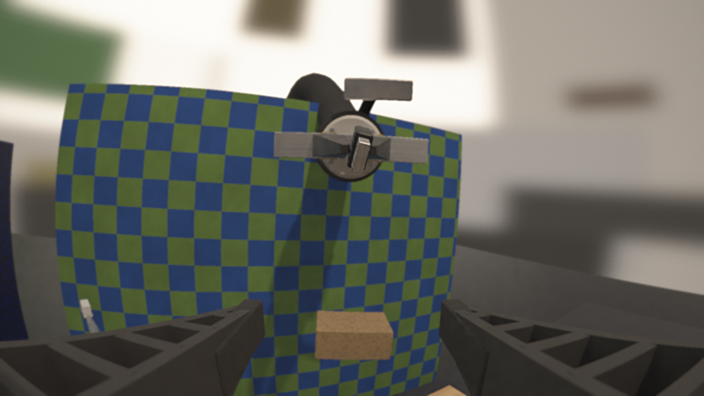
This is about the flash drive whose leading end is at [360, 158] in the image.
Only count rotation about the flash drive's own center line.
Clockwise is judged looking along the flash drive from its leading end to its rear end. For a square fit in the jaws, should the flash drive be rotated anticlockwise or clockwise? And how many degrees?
anticlockwise, 11°
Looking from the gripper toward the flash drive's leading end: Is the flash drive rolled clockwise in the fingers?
no
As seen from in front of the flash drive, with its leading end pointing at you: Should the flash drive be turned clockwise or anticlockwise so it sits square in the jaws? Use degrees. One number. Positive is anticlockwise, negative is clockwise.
11
